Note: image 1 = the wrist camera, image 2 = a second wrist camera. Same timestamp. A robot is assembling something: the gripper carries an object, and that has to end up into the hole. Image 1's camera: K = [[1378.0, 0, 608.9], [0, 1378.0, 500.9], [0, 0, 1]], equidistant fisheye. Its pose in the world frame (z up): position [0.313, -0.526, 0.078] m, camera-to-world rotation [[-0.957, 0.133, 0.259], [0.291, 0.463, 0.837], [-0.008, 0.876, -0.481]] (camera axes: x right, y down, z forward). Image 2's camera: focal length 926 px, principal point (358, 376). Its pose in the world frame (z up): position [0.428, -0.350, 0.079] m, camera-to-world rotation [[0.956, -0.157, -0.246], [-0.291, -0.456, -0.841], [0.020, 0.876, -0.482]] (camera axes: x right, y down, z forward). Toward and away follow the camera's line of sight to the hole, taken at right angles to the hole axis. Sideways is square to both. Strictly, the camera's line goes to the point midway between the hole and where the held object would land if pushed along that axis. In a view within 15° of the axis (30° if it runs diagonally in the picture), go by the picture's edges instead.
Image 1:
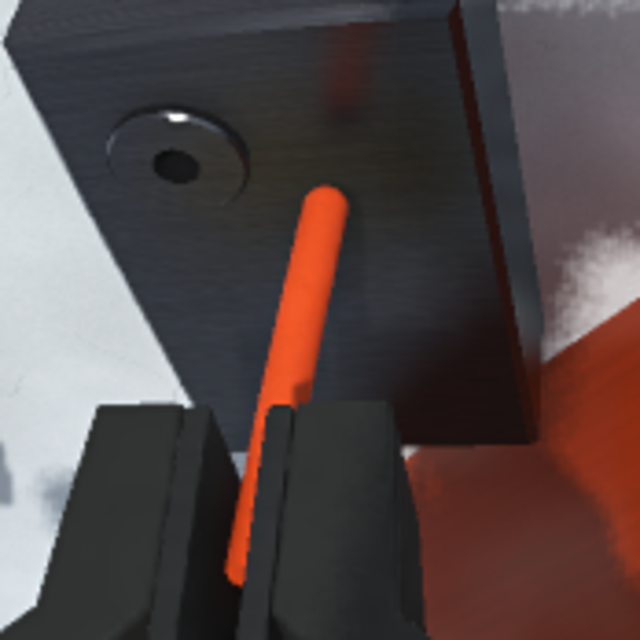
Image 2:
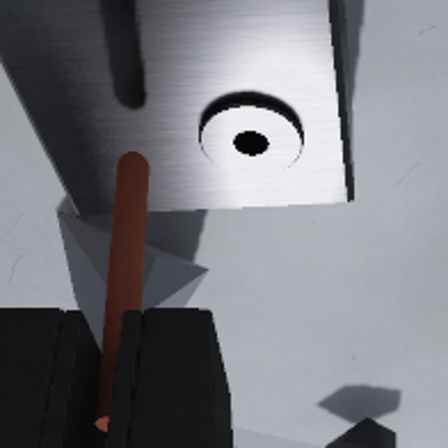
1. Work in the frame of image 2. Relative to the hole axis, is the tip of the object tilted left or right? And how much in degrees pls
left, 2.4°
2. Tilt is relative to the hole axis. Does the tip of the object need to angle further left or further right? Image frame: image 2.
Further right
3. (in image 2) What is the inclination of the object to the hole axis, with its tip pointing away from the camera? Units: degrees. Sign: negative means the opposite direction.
0.6
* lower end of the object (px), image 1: (329, 191)
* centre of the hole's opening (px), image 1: (176, 167)
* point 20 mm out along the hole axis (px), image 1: (136, 324)
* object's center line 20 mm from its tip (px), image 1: (293, 356)
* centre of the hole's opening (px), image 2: (251, 143)
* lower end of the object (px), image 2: (134, 156)
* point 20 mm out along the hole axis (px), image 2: (245, 255)
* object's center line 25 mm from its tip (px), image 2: (123, 303)
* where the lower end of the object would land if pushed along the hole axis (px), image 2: (136, 139)
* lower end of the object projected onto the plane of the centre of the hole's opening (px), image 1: (333, 168)
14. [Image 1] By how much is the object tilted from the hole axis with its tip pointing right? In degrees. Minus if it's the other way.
2.3
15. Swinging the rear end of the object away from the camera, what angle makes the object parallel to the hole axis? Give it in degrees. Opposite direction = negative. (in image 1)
-0.9
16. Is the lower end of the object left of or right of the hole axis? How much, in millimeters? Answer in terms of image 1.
right, 15.9 mm
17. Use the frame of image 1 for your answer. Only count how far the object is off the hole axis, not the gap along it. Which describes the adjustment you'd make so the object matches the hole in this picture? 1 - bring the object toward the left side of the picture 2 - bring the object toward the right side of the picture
1
